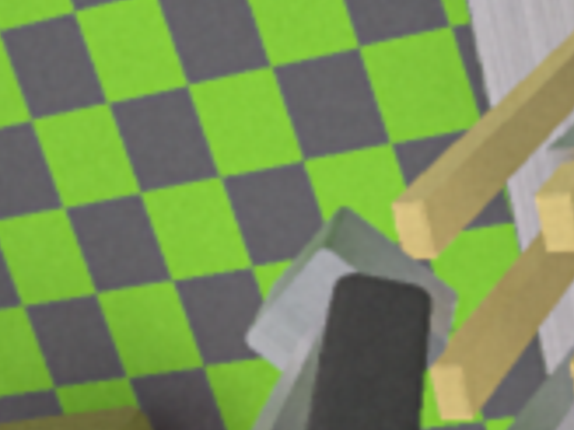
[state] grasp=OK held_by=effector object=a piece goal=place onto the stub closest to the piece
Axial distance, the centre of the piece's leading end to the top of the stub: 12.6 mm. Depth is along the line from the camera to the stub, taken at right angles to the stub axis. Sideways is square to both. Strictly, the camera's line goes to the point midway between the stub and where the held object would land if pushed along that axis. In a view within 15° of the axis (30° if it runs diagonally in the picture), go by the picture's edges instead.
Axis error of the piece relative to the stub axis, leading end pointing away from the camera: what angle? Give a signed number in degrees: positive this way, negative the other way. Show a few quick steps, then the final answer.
Leading end at (364, 292)
10 mm back along its center line: (346, 341)
If it were straight, that would be at (309, 348)
The difference has a component of 26.8 px nearer to the camera
At about 10.54 px/mm, that's 26.8 / 10.54 = 2.5 mm
Its tail end leans asin(2.5 / 10) = 14° that way, so its leading end points further from the camera
=> 14

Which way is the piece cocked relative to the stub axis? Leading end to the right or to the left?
left

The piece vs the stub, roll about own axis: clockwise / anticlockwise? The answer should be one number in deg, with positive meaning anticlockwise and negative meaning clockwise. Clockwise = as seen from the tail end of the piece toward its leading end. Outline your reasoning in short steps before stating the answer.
Across its leading end, its midline runs from (305, 246) to (423, 338)
Matched to the stub, that would run from (348, 221) to (380, 361)
So it's rolled about 39° anticlockwise
=> 39

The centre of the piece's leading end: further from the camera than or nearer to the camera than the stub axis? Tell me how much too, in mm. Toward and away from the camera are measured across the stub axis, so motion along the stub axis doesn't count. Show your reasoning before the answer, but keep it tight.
Leading end at (364, 292), stub at (412, 232)
Gap along the axis ≈ 12.6 mm
Pushed straight on, it lands at (424, 230)
Its miss has a component of 9.9 px nearer to the camera
Scale that way ≈ 9.52 px/mm
Offset = 9.9 / 9.52 = 1.0 mm
=> nearer, 1.0 mm
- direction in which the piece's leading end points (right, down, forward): [0.05, -0.22, 0.98]
